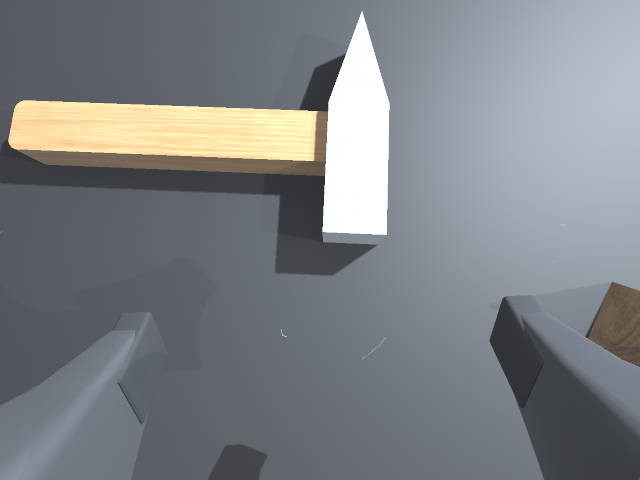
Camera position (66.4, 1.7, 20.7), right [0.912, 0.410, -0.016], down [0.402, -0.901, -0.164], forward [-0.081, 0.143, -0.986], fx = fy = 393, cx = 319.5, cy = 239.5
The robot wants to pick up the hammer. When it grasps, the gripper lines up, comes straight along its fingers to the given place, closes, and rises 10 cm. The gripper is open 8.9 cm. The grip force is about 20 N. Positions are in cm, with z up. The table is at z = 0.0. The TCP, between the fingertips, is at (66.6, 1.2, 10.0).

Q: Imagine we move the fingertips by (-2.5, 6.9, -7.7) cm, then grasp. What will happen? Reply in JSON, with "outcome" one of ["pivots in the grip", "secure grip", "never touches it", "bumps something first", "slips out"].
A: {"outcome": "secure grip"}
